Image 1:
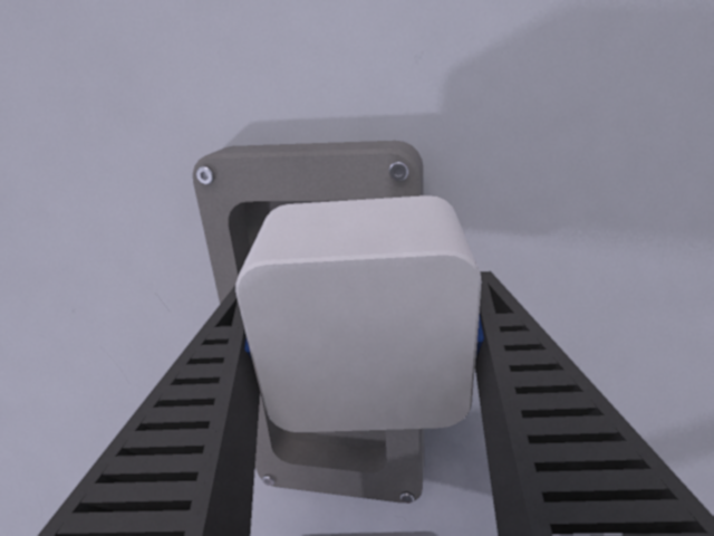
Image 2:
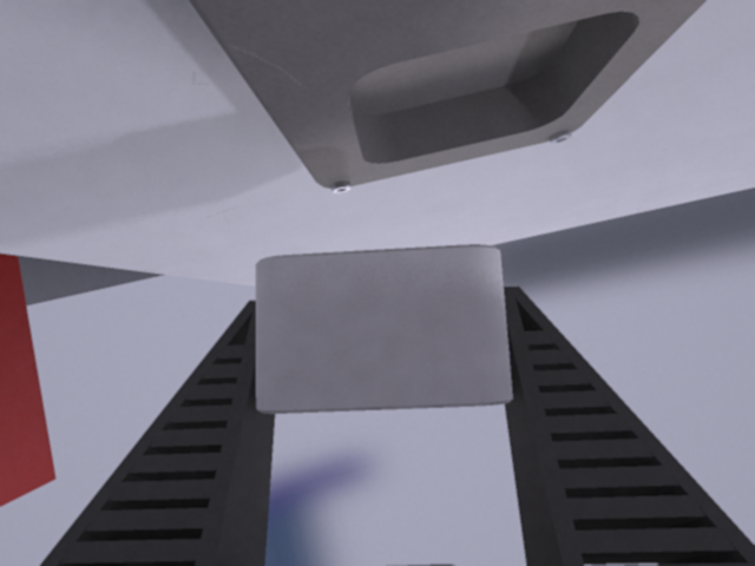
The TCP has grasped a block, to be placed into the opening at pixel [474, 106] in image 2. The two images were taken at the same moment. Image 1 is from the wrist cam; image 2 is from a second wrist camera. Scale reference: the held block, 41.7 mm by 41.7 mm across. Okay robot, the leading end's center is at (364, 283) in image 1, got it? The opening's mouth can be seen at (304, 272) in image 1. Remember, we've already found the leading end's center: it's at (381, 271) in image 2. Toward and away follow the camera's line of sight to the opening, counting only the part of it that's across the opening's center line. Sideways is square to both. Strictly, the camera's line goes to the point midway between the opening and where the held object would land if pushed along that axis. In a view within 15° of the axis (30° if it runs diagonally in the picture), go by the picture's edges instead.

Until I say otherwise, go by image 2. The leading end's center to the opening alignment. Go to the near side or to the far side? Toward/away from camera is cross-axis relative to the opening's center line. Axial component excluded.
near side
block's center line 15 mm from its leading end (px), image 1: (363, 322)
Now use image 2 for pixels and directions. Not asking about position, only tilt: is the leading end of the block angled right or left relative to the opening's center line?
right
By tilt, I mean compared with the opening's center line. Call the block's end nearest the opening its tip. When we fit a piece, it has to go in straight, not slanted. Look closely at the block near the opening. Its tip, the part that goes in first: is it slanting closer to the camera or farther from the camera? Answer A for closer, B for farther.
B
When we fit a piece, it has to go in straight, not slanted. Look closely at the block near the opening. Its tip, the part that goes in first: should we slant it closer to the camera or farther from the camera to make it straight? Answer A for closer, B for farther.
A
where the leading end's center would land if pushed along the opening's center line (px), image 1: (379, 243)
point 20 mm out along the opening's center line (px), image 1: (282, 305)
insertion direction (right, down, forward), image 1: [0.19, -0.42, 0.89]
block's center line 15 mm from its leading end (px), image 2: (384, 346)
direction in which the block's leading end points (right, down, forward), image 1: [0.02, -0.51, 0.86]
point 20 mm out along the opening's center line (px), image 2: (499, 212)
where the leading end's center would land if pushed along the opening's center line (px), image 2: (355, 152)
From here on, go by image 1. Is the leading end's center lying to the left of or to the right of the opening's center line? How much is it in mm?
15.0 mm right
